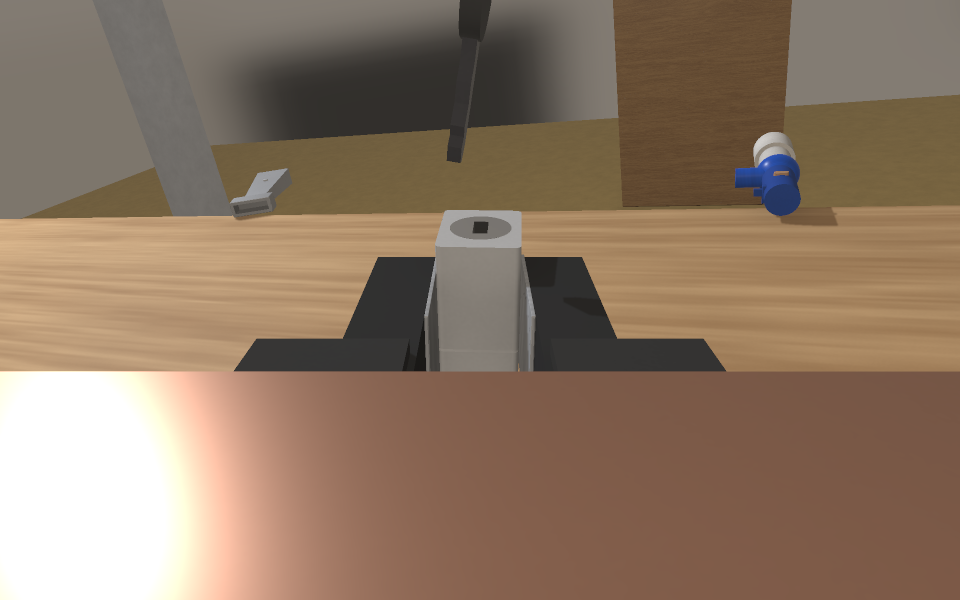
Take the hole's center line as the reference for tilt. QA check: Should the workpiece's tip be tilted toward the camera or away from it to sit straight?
The tip should be tilted 5° away from the camera.

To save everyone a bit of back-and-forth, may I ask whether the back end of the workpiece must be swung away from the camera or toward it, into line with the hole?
Toward

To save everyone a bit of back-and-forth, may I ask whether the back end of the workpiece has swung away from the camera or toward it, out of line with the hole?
Away

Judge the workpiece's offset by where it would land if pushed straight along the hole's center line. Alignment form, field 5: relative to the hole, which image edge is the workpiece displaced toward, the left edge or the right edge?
Left edge

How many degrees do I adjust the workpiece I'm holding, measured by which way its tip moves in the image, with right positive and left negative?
9°

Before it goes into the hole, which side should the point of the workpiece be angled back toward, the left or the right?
It should be angled back toward the right.

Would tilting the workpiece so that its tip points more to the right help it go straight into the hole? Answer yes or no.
yes
